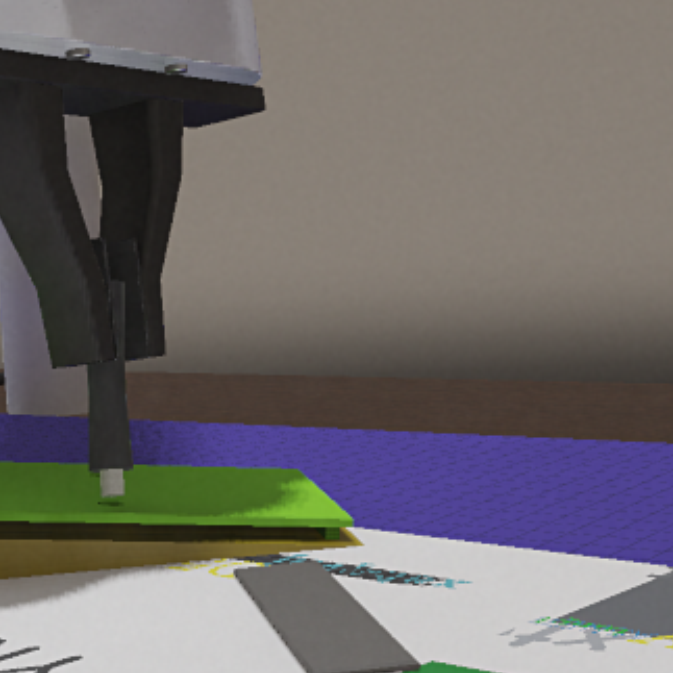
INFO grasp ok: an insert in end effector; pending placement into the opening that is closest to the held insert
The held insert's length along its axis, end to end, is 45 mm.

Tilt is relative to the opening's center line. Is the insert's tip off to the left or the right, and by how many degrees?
The right, 5°
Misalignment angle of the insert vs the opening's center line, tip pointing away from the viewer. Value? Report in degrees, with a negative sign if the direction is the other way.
-14
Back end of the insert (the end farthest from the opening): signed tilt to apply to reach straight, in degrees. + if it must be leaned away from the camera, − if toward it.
-14°
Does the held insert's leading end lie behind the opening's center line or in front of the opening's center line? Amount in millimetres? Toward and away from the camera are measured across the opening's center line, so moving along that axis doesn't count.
Can't tell exactly from this view: probably between 11 mm in front and 0 mm. A closer look or another angle would help.
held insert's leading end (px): (112, 495)
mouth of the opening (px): (111, 503)
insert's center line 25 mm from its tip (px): (106, 376)
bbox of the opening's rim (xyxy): [98, 501, 124, 505]
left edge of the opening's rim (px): (98, 503)
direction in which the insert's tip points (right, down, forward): [0.07, 0.98, -0.17]
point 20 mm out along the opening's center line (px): (115, 408)
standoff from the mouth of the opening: 2 mm
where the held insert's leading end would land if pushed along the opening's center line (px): (112, 506)
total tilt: 15 degrees
